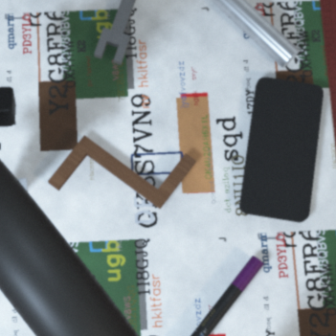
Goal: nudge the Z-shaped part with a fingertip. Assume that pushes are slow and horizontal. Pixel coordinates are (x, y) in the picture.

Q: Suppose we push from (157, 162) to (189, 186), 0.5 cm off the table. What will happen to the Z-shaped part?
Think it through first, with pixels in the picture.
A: In the picture, it goes mostly right.
The center of mass is at (122, 172).
The push's line passes above the center of mass.
Pushing right, above the center of mass, turns it clockwise.
Answer: It slides, and turns clockwise by about 10° (seen from above).
